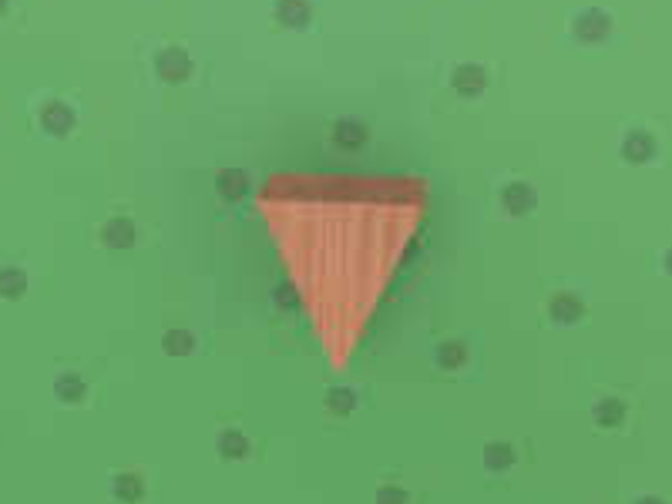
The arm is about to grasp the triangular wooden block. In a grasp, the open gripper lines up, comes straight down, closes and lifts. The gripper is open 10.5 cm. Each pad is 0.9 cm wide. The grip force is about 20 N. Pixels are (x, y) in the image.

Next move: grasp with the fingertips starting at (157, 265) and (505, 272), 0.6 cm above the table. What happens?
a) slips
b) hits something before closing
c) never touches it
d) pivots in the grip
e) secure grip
e
